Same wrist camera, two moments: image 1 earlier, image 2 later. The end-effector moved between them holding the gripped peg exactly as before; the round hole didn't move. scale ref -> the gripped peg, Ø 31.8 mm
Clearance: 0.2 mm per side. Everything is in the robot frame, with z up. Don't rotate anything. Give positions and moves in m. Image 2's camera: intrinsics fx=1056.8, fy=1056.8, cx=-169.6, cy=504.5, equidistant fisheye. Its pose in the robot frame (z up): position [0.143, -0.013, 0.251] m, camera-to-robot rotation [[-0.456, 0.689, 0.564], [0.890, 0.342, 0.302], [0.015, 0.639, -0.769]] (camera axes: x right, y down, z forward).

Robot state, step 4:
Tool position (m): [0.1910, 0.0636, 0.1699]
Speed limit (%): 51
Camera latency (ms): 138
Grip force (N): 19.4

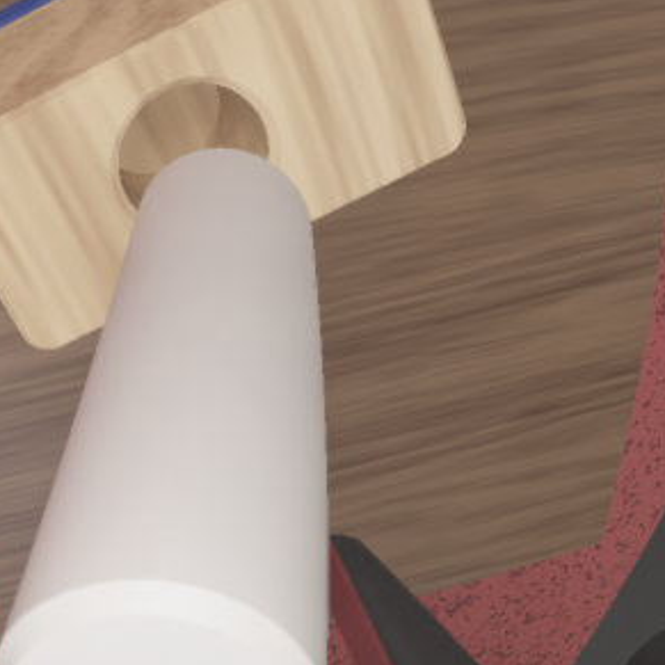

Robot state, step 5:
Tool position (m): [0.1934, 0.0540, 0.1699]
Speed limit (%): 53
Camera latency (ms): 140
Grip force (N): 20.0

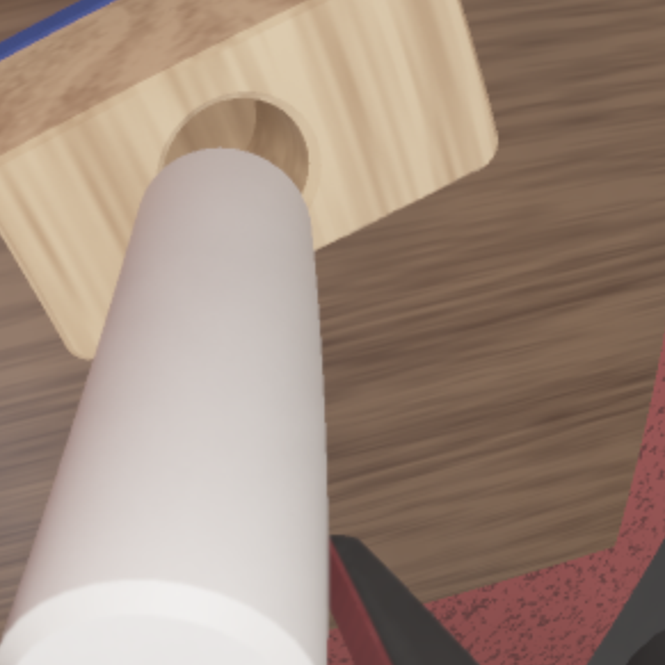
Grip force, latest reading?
20.0 N
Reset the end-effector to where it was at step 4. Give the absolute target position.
[0.1910, 0.0636, 0.1699]
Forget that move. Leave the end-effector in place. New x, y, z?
[0.1934, 0.0540, 0.1699]
